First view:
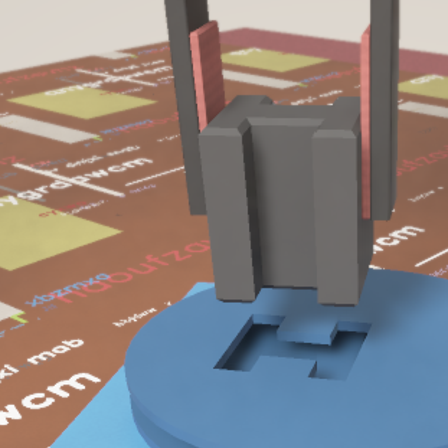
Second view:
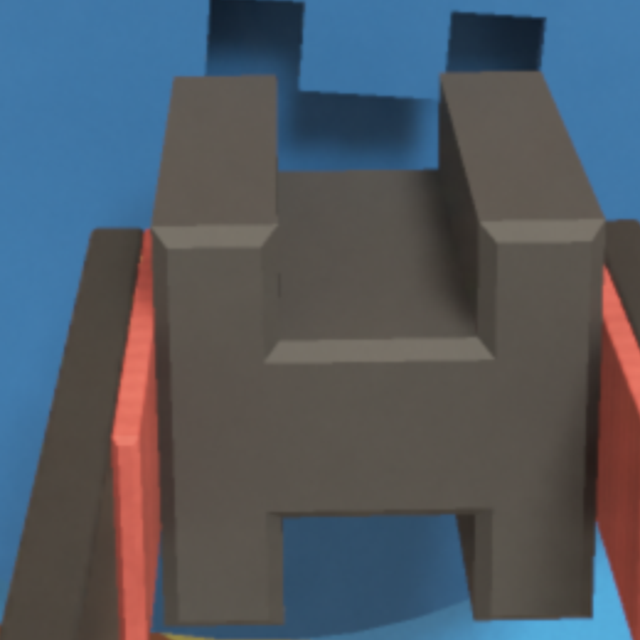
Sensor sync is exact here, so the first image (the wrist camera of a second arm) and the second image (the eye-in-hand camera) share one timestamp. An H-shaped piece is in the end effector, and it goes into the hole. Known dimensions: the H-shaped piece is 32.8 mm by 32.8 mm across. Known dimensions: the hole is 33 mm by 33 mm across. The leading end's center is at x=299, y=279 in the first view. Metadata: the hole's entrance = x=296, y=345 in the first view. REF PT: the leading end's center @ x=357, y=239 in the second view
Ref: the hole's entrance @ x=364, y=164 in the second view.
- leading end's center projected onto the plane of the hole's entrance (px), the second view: x=351, y=175
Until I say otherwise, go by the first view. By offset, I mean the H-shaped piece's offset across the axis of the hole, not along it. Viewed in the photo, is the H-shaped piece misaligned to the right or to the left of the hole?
Right
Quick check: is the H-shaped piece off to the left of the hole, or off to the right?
It's off to the right.
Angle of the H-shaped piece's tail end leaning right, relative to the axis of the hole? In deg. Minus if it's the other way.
-0.3
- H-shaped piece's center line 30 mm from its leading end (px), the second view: x=374, y=391
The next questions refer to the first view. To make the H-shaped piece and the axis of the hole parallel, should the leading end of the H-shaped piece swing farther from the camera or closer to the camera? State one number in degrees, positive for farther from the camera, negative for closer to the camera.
0.2
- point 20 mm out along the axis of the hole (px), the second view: x=373, y=242
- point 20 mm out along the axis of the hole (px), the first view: x=292, y=267
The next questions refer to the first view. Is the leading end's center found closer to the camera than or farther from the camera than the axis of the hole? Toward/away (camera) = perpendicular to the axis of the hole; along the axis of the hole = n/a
farther
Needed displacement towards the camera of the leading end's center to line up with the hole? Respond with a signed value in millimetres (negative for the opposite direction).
0.9
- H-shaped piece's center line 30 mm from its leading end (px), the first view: x=292, y=147
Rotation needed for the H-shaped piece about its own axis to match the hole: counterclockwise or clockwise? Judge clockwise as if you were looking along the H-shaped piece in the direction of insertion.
clockwise
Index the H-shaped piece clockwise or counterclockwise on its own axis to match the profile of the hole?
clockwise
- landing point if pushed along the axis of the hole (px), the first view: x=301, y=343
